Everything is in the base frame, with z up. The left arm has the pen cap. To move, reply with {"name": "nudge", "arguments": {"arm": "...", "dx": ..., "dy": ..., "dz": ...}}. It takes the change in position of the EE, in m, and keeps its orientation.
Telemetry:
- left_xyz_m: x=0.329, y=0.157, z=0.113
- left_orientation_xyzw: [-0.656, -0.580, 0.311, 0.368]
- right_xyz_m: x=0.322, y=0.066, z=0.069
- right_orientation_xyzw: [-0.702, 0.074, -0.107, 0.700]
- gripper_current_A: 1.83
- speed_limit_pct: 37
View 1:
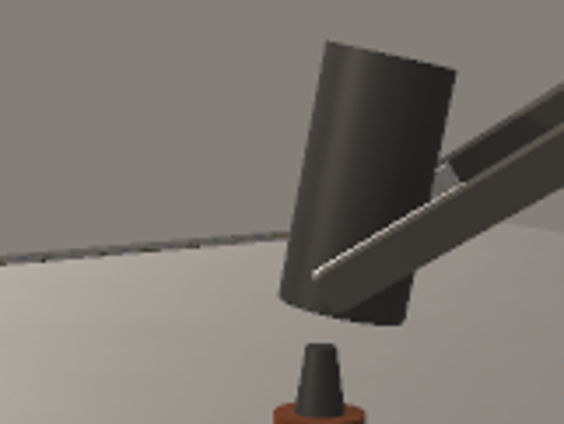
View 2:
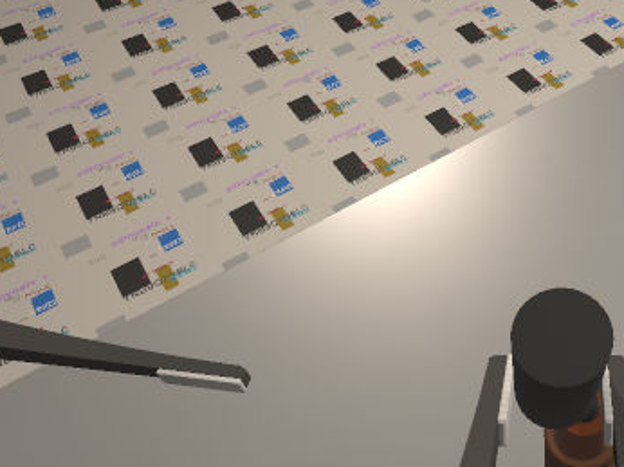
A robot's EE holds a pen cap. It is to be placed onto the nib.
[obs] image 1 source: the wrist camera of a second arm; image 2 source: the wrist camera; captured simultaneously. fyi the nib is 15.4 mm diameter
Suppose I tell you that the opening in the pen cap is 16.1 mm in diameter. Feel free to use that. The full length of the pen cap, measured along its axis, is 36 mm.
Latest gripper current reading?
1.83 A
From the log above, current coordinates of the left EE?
x=0.329, y=0.157, z=0.113
